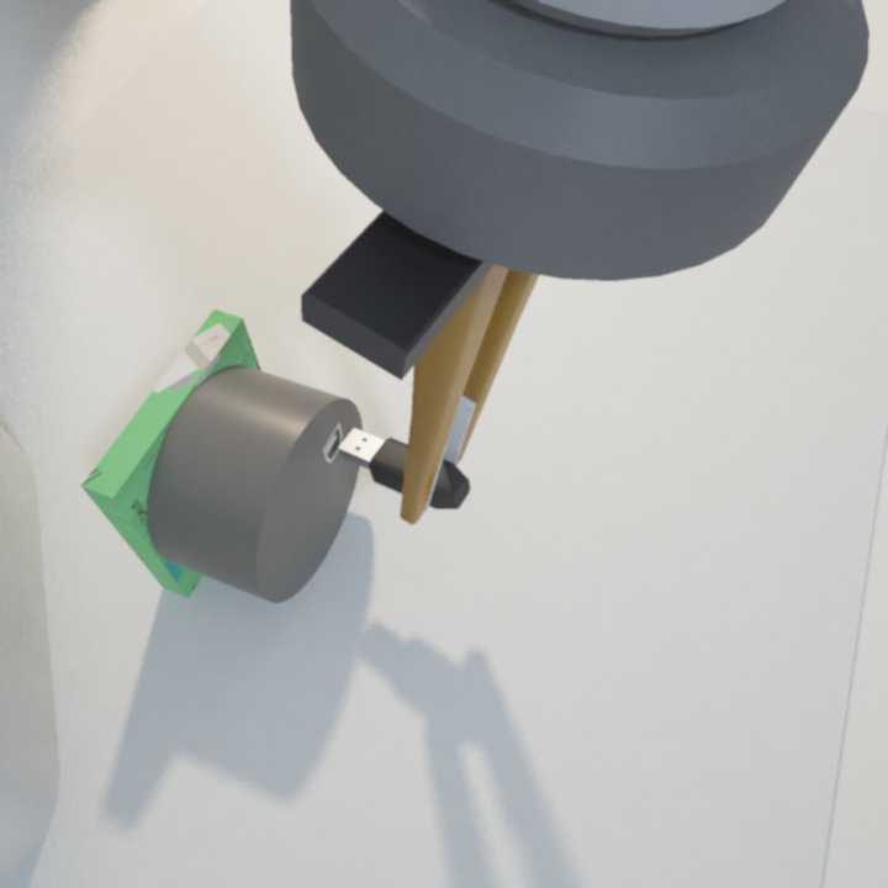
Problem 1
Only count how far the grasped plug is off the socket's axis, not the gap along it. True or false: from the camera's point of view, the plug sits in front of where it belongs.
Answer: True
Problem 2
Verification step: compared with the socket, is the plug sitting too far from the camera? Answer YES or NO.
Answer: NO
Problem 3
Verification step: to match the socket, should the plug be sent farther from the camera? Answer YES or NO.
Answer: YES
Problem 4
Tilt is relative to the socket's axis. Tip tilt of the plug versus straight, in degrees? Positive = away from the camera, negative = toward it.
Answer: +10°
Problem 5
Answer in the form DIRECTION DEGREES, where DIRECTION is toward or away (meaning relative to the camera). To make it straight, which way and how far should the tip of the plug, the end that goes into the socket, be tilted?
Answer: toward 10
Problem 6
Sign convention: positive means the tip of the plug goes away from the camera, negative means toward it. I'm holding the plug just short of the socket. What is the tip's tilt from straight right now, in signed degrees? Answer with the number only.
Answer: 10
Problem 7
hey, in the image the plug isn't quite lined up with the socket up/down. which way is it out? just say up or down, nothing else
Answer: up
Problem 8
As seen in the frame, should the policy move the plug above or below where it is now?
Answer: Below
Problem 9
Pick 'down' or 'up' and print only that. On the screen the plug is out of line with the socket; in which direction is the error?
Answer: up
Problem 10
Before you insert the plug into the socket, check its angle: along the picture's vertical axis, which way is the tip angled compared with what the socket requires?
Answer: Up
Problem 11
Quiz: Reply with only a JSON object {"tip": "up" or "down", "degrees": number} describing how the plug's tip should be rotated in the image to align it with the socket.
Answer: {"tip": "down", "degrees": 4}
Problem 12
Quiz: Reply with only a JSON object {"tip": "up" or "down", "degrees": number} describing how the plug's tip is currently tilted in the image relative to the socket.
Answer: {"tip": "up", "degrees": 4}
